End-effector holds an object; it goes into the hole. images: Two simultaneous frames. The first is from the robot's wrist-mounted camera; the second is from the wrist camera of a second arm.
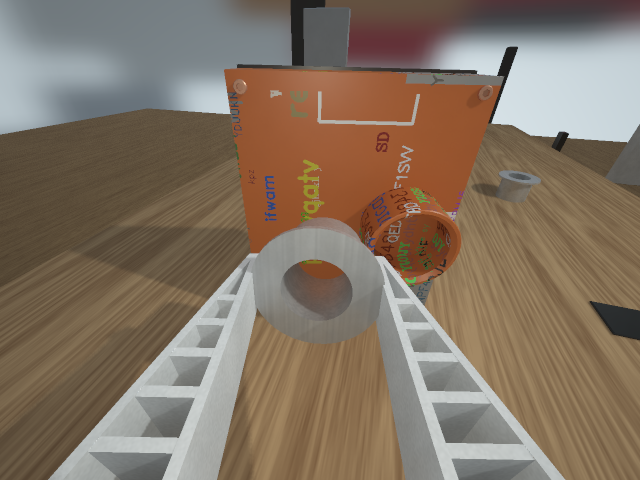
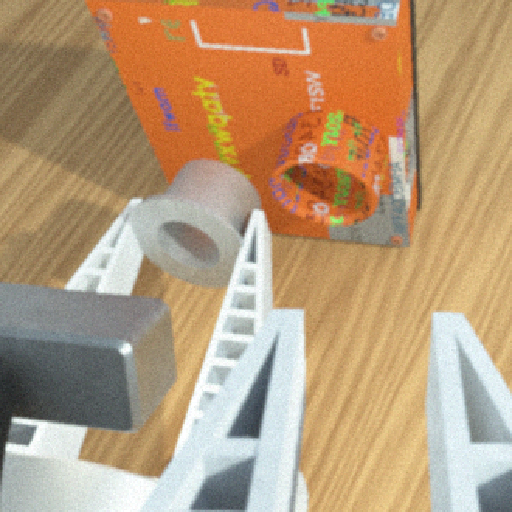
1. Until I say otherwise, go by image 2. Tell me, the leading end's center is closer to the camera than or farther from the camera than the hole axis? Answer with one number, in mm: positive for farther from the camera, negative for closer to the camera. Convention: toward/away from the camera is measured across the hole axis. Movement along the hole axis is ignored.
12.1
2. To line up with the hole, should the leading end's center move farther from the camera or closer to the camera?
Closer
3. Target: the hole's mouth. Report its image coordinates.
(323, 195)
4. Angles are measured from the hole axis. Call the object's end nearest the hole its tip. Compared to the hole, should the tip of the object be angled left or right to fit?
Left.
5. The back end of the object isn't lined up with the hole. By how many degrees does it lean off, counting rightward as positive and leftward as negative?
-9°
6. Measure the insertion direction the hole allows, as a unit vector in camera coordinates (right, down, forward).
[0.17, -0.85, 0.50]
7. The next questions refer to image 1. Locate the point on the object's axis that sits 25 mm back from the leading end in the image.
(316, 287)
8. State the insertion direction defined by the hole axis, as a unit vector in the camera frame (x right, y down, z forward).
[0.01, -0.56, 0.83]
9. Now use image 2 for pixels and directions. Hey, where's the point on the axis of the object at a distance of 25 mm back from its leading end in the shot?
(191, 240)
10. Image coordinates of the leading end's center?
(219, 193)
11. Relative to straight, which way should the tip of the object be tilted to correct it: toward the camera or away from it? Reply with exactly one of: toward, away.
toward
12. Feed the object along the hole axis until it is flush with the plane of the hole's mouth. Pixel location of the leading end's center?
(222, 184)
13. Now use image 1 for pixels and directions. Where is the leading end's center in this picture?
(323, 254)
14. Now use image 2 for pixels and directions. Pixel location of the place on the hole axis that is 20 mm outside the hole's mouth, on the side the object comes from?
(312, 239)
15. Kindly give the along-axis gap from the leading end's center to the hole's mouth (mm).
4.4 mm
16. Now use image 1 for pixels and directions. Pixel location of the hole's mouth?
(413, 252)
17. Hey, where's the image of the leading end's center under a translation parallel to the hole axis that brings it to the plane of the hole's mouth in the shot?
(323, 248)
